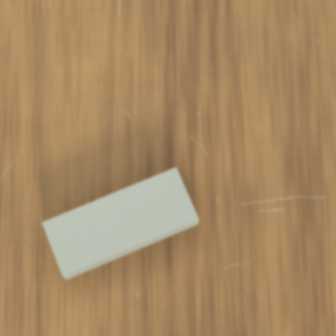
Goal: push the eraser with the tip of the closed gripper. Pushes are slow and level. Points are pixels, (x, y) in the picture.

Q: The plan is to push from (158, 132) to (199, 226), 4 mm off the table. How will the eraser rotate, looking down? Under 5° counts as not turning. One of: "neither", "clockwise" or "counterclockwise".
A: clockwise

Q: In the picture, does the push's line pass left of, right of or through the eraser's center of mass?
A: Right of it

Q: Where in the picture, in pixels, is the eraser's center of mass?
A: (121, 223)
